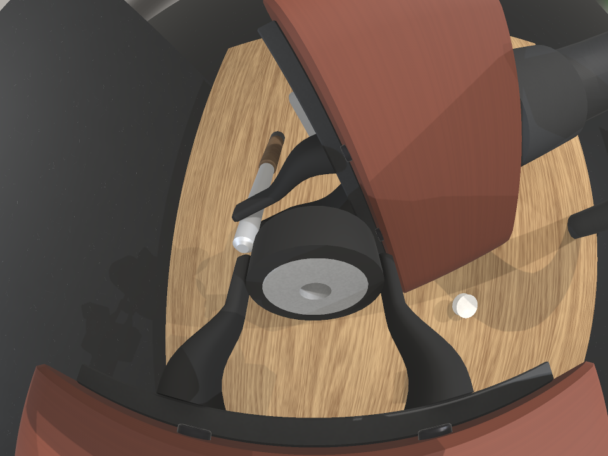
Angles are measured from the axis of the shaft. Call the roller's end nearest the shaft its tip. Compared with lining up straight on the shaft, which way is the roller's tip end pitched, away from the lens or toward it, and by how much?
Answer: Toward the lens, 1.9°
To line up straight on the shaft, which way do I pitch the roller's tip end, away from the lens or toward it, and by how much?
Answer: Away from the lens, 1.9°
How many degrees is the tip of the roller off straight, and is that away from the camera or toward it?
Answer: 1.9°, toward the camera
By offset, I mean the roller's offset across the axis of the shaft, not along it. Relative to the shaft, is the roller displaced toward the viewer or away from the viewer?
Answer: Toward the viewer
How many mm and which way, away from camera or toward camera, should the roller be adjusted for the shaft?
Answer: 12.4 mm away from the camera.
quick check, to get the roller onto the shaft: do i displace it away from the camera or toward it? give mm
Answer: away from the camera, 12.4 mm
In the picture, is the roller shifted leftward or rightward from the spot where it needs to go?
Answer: It's shifted rightward.
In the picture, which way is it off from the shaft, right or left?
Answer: right
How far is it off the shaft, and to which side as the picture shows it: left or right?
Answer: 24.3 mm to the right
